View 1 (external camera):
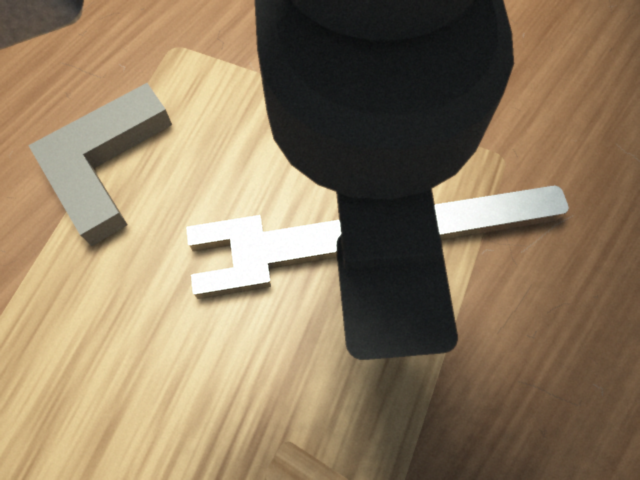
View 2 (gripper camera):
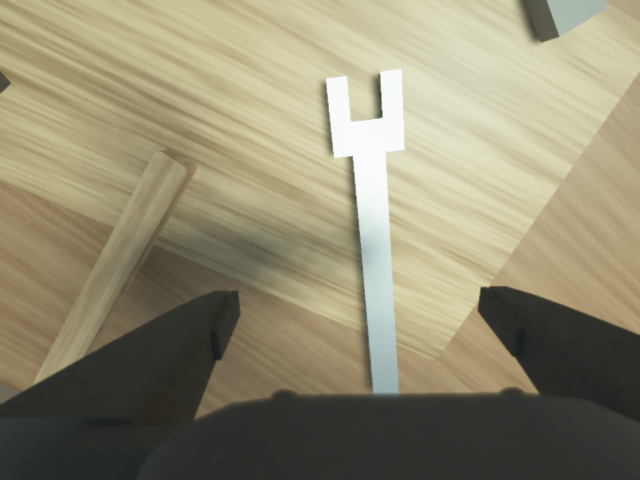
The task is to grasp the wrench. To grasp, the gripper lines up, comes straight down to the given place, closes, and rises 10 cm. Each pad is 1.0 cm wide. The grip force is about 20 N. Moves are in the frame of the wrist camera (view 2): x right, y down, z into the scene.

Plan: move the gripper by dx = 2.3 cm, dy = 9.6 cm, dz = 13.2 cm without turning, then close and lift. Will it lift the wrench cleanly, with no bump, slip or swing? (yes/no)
no
